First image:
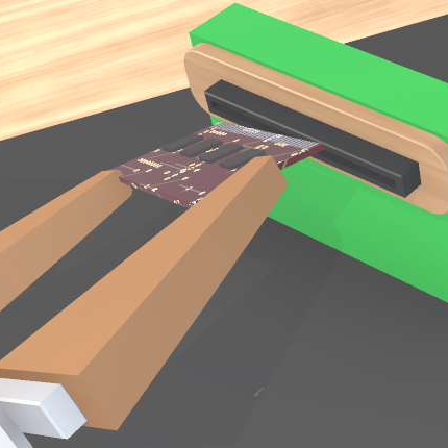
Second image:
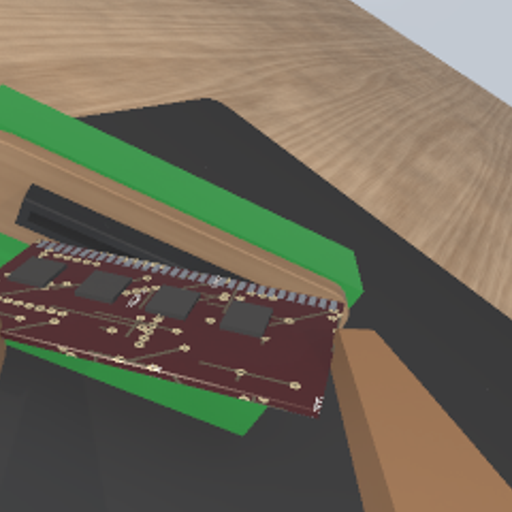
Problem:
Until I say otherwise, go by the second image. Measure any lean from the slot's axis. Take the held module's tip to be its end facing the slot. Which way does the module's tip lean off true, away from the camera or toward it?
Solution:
Away
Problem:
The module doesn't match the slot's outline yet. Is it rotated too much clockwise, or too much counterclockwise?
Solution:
It's rotated too much counterclockwise.
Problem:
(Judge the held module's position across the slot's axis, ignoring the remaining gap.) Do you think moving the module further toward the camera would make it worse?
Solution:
Yes
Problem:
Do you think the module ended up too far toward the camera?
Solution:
Yes
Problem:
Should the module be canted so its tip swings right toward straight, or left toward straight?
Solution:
Left
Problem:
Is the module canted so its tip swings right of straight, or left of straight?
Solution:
Right
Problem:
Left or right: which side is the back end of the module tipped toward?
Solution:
Left
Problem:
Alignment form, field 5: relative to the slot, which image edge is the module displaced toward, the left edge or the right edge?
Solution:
Right edge
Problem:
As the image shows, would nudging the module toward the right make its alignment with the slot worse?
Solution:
Yes
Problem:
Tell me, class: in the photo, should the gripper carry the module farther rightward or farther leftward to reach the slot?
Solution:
It should carry it farther leftward.
